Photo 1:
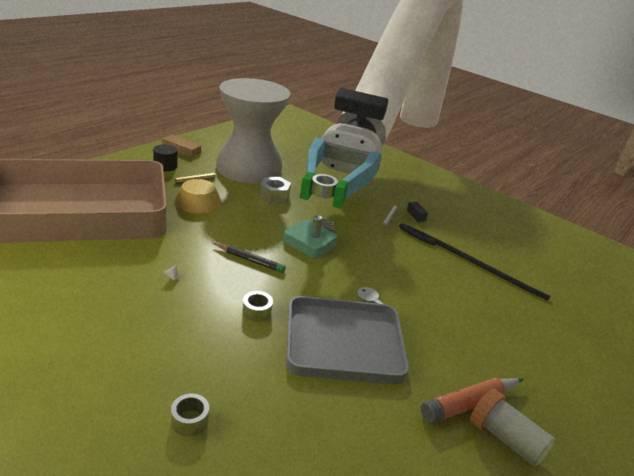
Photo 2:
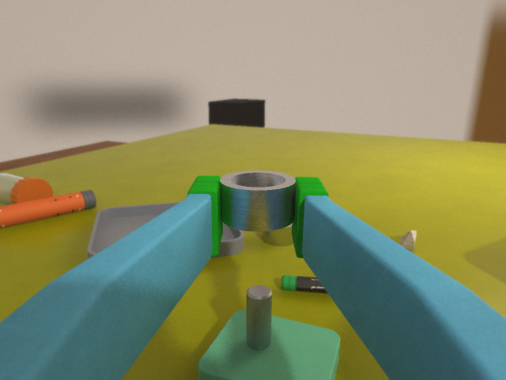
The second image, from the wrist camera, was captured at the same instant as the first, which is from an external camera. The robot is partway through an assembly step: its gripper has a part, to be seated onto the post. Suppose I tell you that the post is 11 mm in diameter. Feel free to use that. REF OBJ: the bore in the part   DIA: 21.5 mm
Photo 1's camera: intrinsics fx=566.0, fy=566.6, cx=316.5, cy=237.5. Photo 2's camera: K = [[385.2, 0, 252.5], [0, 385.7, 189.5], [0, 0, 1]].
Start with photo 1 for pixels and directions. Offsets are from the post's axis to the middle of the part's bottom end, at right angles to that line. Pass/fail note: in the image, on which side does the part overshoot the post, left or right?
Right

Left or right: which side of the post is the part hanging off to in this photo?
right
